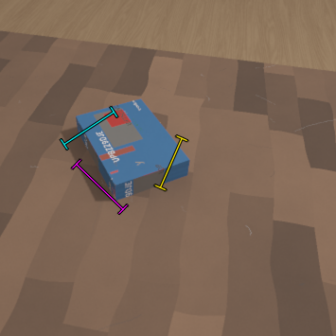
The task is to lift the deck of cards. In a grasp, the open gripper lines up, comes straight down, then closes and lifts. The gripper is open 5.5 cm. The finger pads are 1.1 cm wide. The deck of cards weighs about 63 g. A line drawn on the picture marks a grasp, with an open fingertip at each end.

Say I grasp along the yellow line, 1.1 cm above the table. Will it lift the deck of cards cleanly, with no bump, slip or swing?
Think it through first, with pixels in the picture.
Open fingertips: (160, 187) and (181, 138)
Way in: clear.
The fingers overlap it by 0.6 cm from their tips.
They meet a corner or a slope.
That's too steep for friction to hold.
Answer: No.
